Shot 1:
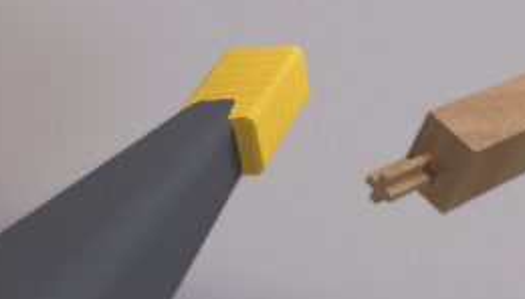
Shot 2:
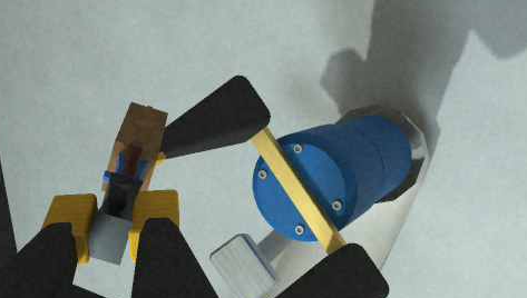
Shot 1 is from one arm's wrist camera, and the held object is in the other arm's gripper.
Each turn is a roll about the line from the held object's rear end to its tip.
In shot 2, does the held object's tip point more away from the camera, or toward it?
away
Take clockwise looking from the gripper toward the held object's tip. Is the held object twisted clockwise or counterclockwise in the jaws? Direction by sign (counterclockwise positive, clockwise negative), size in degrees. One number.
-19.9
